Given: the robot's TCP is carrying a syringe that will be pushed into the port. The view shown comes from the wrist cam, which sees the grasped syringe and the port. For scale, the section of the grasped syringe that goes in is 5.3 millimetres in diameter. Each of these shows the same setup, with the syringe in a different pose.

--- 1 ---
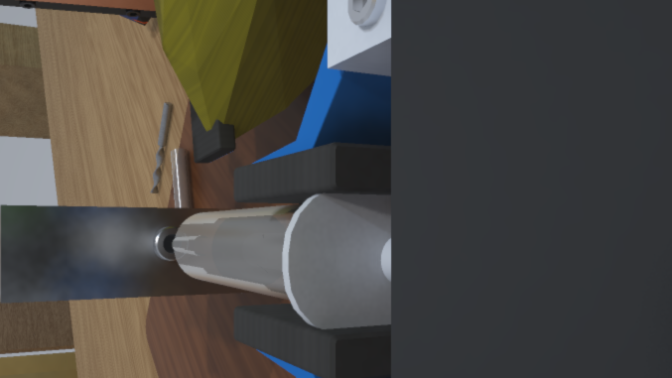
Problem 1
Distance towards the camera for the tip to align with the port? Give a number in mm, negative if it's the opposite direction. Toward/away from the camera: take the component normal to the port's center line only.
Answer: -0.1

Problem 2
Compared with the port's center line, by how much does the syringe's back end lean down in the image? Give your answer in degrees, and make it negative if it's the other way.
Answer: 0

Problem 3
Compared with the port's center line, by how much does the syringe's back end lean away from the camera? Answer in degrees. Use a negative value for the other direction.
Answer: 0
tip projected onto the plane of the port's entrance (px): [172, 243]

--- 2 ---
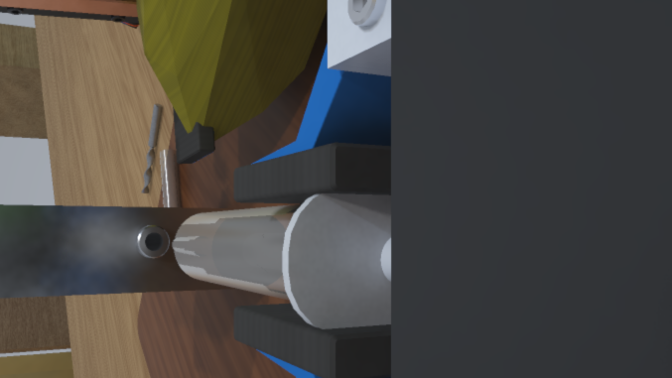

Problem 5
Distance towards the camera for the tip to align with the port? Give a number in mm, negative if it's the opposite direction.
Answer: 3.4

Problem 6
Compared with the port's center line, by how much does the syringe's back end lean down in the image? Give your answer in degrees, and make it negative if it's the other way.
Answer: 0

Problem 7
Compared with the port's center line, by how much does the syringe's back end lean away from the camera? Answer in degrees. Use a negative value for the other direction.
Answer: 0
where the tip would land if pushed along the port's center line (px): [164, 243]

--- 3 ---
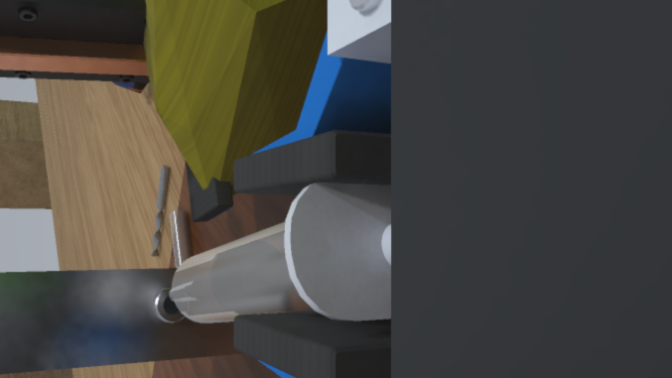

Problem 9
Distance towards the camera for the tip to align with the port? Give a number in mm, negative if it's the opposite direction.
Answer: 0.1

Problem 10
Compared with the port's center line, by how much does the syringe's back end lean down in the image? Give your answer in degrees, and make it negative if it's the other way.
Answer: -3

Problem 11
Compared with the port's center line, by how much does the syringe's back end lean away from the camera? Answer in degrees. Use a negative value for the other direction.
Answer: 1
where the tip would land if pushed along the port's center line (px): [172, 294]

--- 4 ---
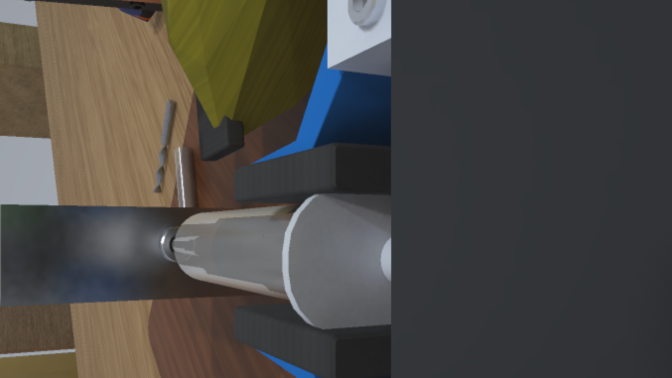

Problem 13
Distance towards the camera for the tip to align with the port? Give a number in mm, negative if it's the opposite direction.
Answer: 0.1

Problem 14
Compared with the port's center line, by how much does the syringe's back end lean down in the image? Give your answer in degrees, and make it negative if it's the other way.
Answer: 0

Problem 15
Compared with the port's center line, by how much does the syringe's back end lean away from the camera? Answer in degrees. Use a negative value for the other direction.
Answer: 0
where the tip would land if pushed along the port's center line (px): [179, 244]

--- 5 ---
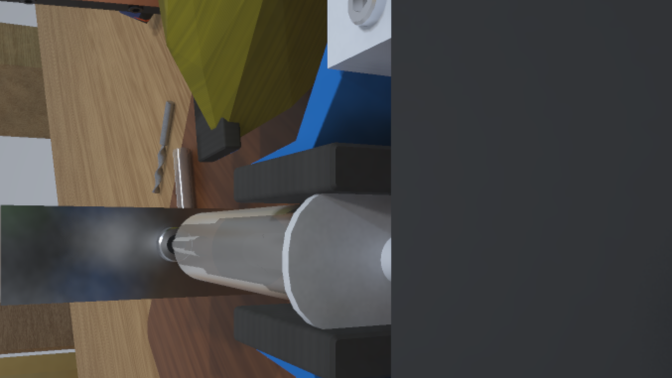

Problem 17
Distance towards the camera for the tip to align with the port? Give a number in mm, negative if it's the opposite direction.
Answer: 0.0

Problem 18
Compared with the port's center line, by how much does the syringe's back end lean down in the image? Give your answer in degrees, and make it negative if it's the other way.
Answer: 0

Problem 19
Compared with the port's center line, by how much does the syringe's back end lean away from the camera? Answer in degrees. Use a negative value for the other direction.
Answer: 0
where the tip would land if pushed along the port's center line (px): [176, 244]

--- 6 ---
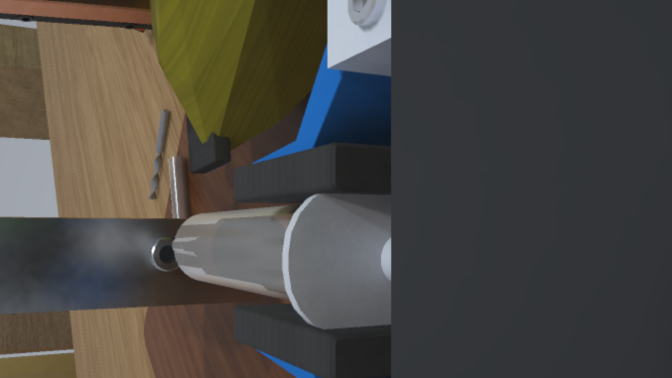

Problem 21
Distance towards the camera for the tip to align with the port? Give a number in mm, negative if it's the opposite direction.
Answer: 0.0

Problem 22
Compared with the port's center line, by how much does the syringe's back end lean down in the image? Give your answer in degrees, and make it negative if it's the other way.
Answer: 0

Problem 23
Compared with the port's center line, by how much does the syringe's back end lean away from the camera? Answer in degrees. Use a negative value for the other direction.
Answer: 0
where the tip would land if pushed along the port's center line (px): [169, 244]

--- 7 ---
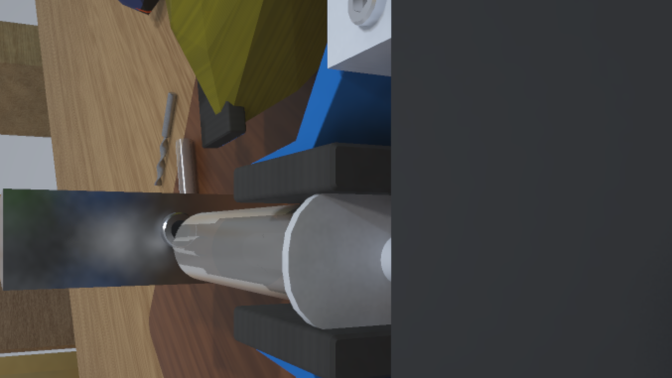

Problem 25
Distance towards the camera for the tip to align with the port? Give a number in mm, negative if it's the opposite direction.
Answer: -0.4

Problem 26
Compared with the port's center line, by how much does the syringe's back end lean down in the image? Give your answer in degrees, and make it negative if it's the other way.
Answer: 0

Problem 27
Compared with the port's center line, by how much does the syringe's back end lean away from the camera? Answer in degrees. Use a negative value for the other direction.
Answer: 0
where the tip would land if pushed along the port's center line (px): [179, 244]

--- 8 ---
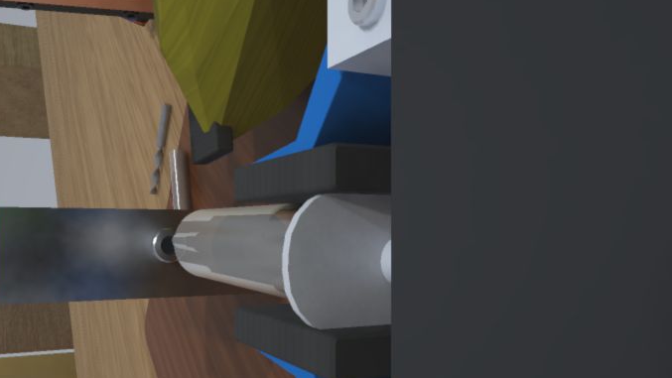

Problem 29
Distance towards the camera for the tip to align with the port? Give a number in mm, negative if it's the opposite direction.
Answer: 0.5

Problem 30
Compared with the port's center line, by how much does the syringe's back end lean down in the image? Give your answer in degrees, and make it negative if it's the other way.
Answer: 1

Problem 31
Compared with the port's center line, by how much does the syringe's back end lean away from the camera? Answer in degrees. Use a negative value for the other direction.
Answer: 0
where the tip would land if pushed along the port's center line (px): [171, 240]
